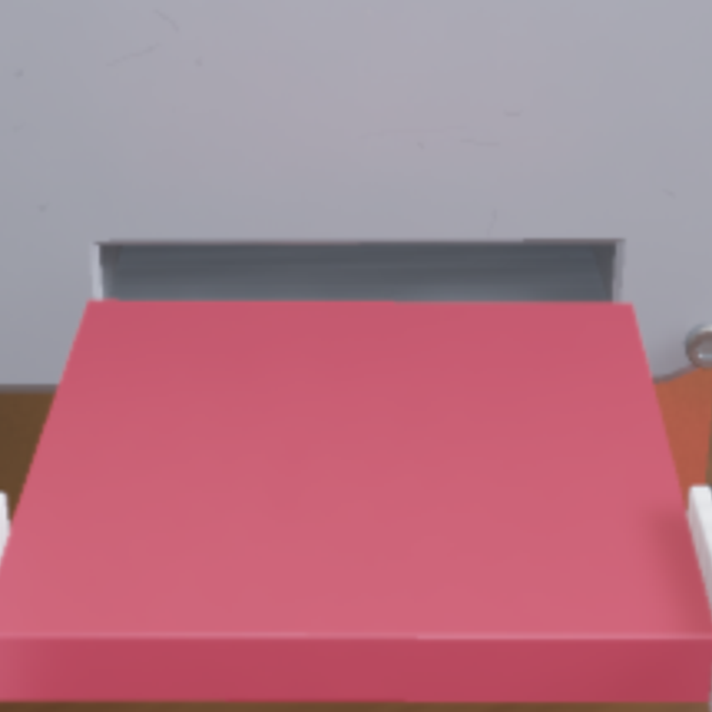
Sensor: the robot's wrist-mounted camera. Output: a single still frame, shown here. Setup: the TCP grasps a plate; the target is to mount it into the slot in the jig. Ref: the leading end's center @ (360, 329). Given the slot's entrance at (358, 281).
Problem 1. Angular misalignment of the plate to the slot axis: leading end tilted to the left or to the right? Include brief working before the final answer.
Leading end at (360, 329)
30 mm back along its center line: (353, 514)
If it were straight, that would be at (364, 509)
The difference has a component of 11.5 px to the left
At about 14.18 px/mm, that's 11.5 / 14.18 = 0.8 mm
Its tail end leans asin(0.8 / 30) = 2° that way, so its leading end points to the right
Answer: Right
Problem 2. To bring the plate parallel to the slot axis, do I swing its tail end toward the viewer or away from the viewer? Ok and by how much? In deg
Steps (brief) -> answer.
If it were straight, the plate would be seen about 25° from end-on
It's seen about 26° from end-on
Its tail end leans 26 - 25 = 1° away from the viewer, so its leading end points toward the viewer
Answer: Toward, 1°
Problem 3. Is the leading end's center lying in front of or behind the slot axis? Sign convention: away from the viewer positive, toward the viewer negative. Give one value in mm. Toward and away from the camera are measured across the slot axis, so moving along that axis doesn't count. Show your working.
Leading end at (360, 329), slot at (358, 281)
Gap along the axis ≈ 14.4 mm
Pushed straight in, it lands at (359, 262)
Its miss has a component of 19.6 px toward the viewer
Scale that way ≈ 10.11 px/mm
Offset = 19.6 / 10.11 = 1.9 mm
Answer: -1.9
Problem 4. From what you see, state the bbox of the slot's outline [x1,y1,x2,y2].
[97, 246, 617, 317]
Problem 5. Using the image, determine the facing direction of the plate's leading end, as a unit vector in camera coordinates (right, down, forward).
[-0.01, -0.52, 0.86]
